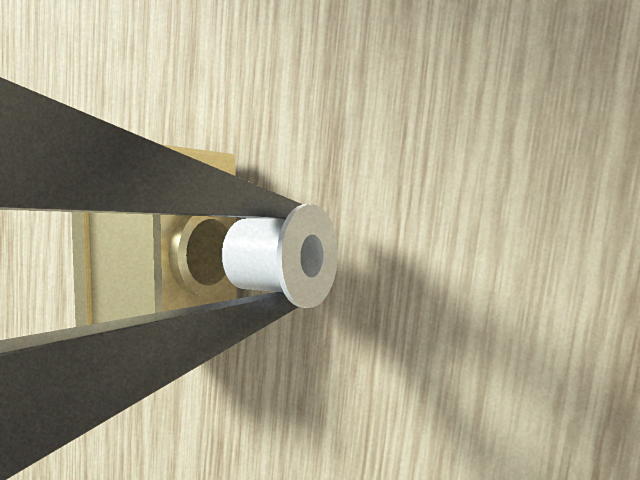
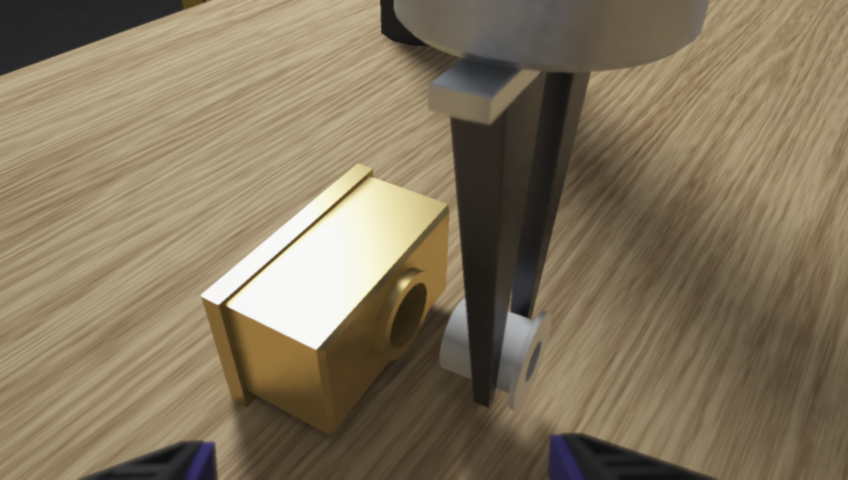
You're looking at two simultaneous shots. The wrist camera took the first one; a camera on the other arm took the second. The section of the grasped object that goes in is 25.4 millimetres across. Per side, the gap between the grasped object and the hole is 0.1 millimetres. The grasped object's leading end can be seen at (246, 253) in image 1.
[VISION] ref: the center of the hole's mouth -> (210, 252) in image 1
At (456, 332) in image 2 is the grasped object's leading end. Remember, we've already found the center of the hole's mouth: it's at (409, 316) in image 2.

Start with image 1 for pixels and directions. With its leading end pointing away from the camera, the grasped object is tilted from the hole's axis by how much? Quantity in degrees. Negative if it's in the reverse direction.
2

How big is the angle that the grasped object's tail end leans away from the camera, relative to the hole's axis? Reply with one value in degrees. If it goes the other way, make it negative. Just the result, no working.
-2

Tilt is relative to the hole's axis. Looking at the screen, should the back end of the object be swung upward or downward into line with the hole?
downward

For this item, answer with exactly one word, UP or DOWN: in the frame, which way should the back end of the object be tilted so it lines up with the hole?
DOWN

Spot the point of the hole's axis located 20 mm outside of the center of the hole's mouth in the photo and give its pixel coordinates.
(252, 255)

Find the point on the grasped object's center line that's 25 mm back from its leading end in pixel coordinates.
(304, 255)

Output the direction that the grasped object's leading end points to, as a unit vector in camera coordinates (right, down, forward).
[-0.85, -0.01, 0.52]

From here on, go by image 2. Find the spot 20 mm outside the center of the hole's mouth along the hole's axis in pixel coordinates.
(458, 338)

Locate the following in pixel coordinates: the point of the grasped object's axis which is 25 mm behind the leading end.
(524, 358)

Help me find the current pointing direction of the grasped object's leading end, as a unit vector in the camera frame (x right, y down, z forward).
[-0.89, -0.29, 0.37]

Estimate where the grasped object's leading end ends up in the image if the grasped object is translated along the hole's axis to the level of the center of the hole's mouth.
(409, 312)

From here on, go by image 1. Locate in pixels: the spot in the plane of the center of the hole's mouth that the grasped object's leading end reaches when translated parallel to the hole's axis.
(208, 250)

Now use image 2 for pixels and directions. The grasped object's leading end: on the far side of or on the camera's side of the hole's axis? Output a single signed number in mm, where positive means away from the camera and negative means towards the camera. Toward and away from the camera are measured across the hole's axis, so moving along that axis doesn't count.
-1
